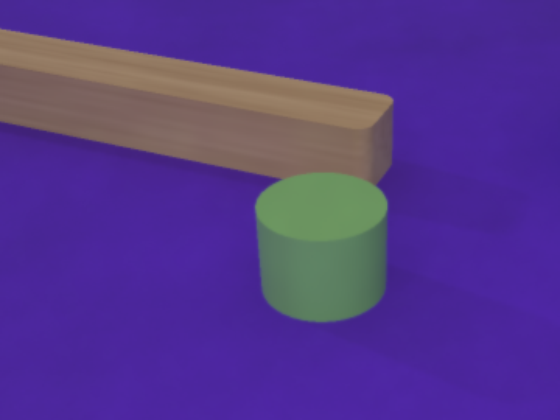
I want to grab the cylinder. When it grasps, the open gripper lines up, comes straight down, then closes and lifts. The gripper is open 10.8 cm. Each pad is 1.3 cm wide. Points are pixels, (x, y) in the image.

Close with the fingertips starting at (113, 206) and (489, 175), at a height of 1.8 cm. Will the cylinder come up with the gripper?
No.
